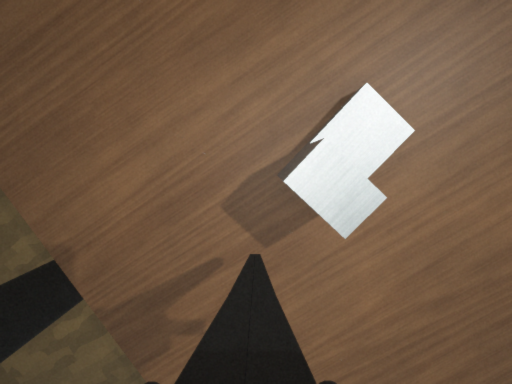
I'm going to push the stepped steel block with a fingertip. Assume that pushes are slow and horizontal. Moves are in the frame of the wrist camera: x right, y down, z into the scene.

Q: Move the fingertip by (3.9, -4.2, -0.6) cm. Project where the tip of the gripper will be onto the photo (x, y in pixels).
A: (322, 189)

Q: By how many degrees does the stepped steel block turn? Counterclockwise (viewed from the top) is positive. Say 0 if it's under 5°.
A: 0
